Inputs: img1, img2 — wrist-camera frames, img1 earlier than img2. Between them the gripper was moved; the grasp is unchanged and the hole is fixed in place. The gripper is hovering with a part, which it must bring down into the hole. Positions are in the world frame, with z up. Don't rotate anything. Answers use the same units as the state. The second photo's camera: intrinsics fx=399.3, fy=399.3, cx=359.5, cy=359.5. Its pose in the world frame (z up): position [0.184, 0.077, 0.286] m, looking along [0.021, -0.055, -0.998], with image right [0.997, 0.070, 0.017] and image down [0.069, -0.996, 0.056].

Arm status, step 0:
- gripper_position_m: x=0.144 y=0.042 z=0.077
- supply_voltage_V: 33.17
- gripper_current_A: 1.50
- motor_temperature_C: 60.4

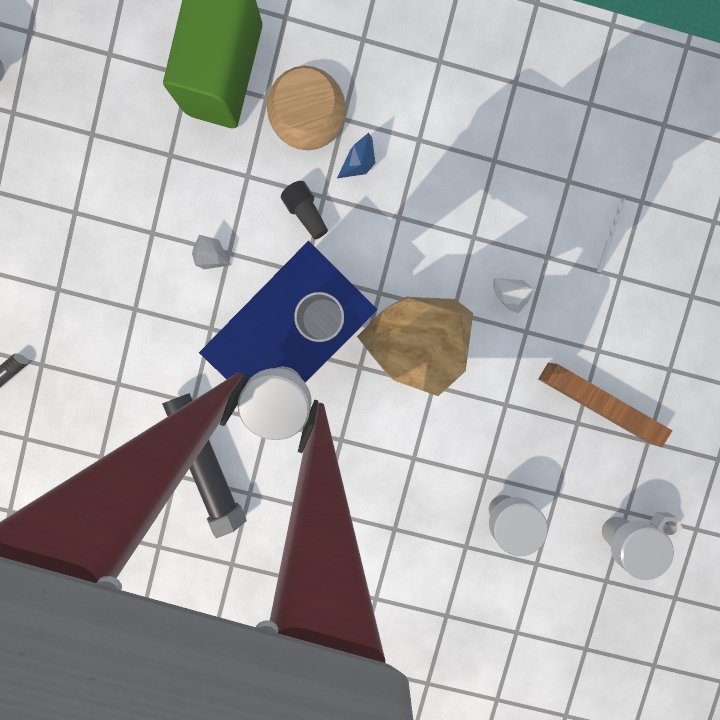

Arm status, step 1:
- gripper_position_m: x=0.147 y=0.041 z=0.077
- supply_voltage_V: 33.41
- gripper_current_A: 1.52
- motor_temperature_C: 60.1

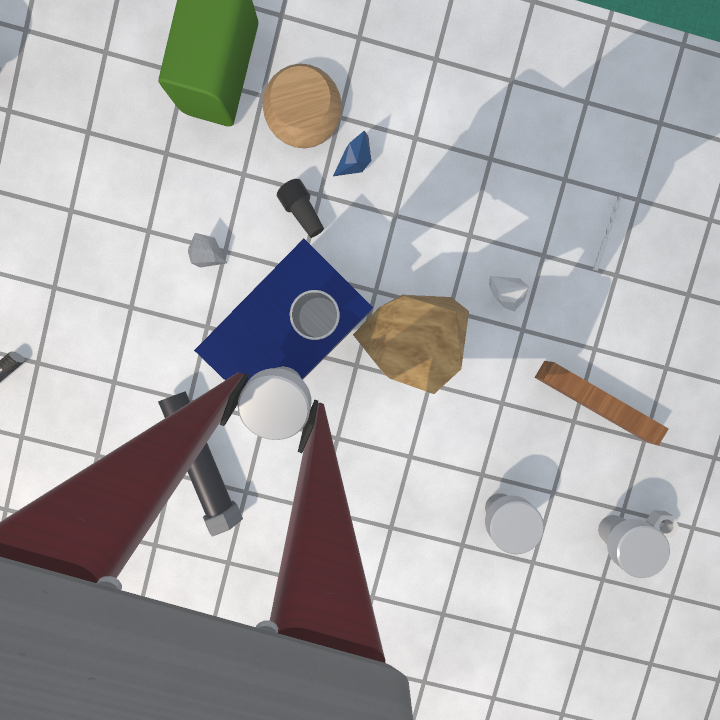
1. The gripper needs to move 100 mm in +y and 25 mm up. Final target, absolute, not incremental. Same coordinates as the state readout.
x=0.147 y=0.141 z=0.102
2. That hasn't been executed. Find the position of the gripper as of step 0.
x=0.144 y=0.042 z=0.077
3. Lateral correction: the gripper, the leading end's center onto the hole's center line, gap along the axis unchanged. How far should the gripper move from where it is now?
x=0.014 y=0.041 z=0.000
